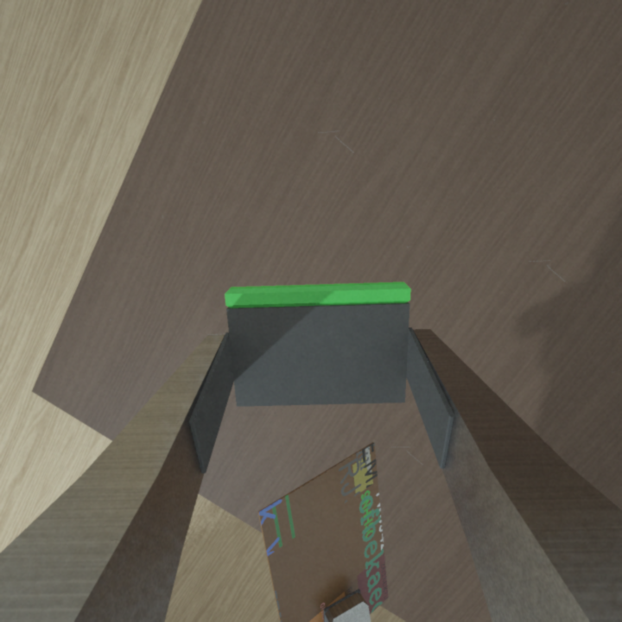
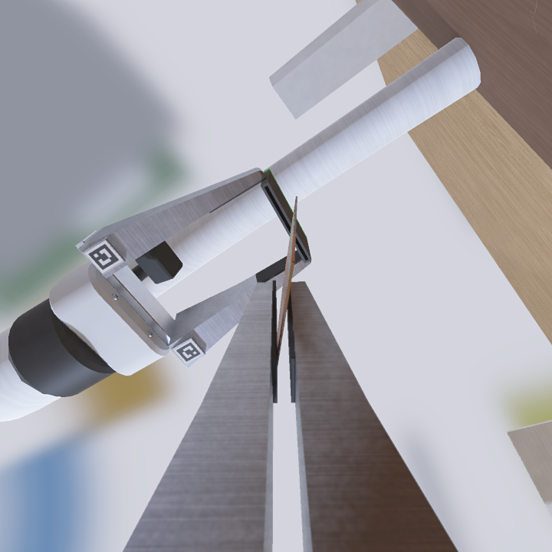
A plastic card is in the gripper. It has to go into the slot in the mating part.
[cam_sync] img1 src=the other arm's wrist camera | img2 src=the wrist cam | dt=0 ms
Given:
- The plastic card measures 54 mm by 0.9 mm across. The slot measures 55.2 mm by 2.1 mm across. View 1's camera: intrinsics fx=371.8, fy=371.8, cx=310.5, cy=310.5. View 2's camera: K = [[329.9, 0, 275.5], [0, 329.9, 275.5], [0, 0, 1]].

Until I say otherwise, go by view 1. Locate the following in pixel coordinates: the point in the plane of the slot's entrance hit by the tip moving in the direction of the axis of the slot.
(319, 400)
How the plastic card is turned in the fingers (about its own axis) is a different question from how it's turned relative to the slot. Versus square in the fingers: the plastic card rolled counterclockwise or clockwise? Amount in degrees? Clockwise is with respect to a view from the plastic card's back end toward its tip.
9° clockwise
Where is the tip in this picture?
(321, 473)
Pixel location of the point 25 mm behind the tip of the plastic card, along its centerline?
(329, 526)
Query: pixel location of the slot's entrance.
(320, 400)
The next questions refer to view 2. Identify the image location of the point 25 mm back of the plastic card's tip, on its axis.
(287, 263)
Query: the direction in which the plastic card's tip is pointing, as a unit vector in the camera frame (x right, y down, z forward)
[0.07, -0.43, 0.90]
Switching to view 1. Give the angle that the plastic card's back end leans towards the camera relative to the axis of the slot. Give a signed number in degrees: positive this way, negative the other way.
+2
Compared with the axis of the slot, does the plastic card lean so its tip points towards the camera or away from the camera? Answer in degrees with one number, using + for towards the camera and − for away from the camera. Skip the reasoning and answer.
-2
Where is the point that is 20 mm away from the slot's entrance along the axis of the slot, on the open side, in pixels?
(321, 448)
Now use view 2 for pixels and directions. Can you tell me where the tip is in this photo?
(289, 245)
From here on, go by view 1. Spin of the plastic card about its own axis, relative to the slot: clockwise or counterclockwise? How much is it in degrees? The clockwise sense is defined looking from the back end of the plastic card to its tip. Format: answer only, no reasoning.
36° clockwise
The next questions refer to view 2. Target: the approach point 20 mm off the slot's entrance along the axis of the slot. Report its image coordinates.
(288, 237)
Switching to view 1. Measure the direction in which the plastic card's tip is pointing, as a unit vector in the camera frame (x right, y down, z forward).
[-0.12, -0.96, -0.27]
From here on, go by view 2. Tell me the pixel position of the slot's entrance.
(287, 225)
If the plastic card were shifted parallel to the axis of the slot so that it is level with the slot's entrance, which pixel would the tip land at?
(287, 225)
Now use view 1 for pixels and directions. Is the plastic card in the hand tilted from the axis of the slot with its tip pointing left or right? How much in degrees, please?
5° left
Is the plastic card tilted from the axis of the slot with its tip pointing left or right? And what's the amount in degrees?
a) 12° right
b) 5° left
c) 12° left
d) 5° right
b
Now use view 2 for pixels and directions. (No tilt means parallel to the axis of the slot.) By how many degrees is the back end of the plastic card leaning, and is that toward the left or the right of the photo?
4°, toward the left.
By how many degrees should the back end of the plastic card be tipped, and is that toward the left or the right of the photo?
4°, toward the right.
